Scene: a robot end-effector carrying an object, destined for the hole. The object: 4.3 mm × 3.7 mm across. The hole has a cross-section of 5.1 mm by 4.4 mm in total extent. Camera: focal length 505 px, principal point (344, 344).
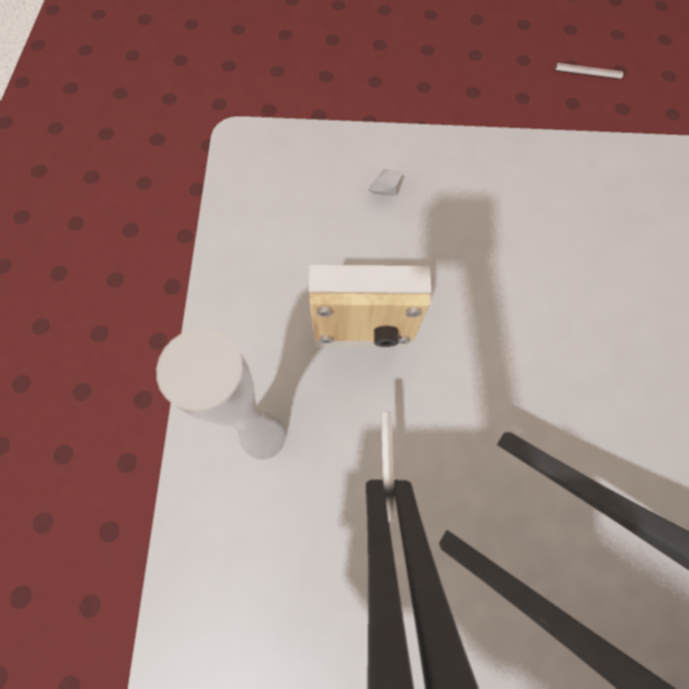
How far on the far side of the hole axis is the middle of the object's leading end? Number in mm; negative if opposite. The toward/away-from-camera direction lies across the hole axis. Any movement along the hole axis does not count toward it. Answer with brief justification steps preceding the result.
Tip at (386, 412), hole at (386, 343)
Gap along the axis ≈ 30.4 mm
Pushed straight in, it lands at (384, 337)
Its miss has a component of 6.0 px to the near side
Scale that way ≈ 0.79 px/mm
Offset = 6.0 / 0.79 = 7.6 mm
Answer: -7.6

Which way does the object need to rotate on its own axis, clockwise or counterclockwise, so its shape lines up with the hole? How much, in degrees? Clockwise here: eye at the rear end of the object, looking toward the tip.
Unclear from this view: somewhere between 7 degrees clockwise and 35 degrees counterclockwise. I'd look again from closer, or from another side.

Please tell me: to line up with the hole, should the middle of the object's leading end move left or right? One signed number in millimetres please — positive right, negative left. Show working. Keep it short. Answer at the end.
Tip at (386, 412), hole at (386, 343)
Gap along the axis ≈ 30.4 mm
Pushed straight in, it lands at (384, 337)
Its miss has a component of 1.7 px left
Scale that way ≈ 2.44 px/mm
Offset = 1.7 / 2.44 = 0.7 mm
Answer: 0.7
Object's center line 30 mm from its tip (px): (388, 493)
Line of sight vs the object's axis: 79 degrees
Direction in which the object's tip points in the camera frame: [0.00, -0.95, 0.32]
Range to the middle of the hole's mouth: 21.2 cm
